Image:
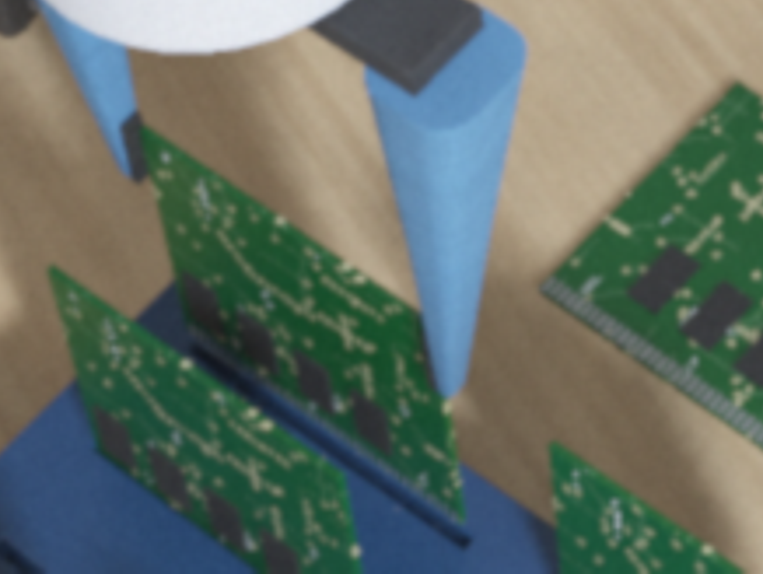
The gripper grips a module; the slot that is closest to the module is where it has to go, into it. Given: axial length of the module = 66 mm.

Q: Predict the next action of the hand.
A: It's lined up and straight, so guide it straight in.
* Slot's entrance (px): [326, 440]
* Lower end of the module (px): [323, 422]
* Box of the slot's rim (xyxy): [189, 341, 470, 545]
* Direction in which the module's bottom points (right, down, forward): [0.01, 0.71, 0.70]
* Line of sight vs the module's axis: 31°
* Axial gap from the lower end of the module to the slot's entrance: 6.5 mm
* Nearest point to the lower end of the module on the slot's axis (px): [323, 422]
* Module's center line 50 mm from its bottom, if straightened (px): [295, 275]
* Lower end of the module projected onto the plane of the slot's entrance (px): [326, 441]
